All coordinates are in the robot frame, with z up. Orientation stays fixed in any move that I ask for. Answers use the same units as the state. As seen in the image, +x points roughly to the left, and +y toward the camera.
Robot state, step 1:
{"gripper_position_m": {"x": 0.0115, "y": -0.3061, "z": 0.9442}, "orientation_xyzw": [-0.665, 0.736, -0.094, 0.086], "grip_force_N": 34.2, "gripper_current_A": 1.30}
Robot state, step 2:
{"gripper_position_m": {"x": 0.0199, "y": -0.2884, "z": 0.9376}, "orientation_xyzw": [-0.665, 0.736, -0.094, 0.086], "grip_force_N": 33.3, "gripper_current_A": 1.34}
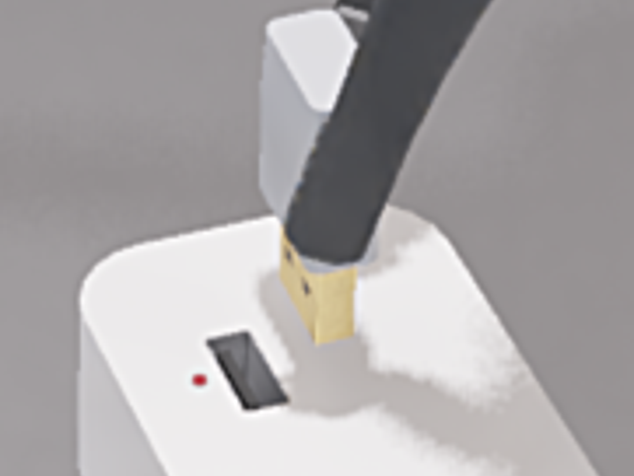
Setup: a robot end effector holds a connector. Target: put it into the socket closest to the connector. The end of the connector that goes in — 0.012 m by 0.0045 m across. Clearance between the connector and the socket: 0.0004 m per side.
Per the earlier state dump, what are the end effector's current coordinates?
{"x": 0.0199, "y": -0.2884, "z": 0.9376}

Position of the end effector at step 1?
{"x": 0.0115, "y": -0.3061, "z": 0.9442}

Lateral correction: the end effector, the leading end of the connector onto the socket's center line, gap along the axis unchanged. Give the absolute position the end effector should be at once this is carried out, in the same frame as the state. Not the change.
{"x": 0.0271, "y": -0.2850, "z": 0.9376}

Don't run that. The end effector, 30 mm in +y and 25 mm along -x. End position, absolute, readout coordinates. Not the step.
{"x": -0.0051, "y": -0.2584, "z": 0.9376}

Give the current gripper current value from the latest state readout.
1.34 A
